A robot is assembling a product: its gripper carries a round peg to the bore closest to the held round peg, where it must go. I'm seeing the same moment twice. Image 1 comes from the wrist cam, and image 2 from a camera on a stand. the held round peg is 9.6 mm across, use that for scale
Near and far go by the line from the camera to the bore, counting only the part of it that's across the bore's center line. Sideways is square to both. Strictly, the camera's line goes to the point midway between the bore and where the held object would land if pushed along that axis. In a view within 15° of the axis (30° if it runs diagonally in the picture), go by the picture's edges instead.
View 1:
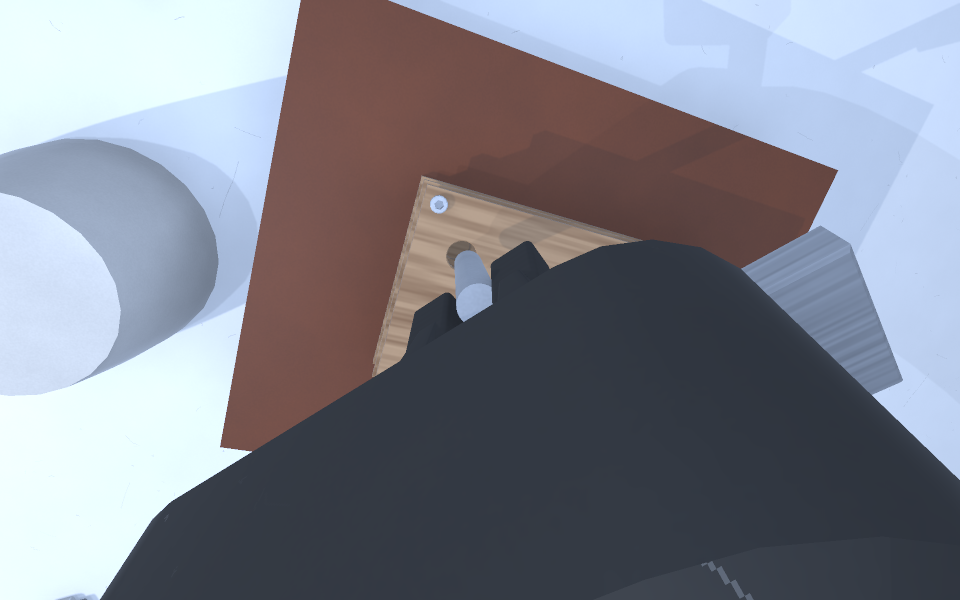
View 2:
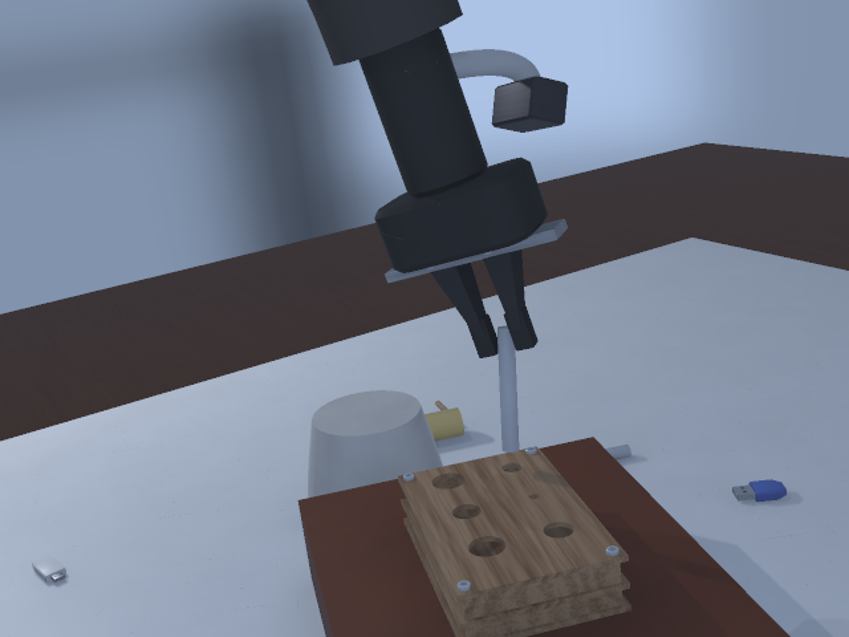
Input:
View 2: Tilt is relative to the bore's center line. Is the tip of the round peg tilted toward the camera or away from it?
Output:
toward
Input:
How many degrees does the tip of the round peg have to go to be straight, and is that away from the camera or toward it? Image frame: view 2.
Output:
10°, away from the camera
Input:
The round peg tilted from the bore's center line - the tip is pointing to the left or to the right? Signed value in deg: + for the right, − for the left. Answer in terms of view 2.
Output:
-3
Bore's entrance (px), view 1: [462, 256]
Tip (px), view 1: [468, 264]
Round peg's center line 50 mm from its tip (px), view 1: [474, 289]
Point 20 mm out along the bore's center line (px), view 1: [470, 271]
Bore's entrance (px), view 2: [512, 467]
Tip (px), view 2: [510, 450]
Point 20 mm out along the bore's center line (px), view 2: [508, 435]
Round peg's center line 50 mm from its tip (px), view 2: [507, 363]
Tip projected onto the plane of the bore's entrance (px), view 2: [512, 467]
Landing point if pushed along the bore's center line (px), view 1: [463, 256]
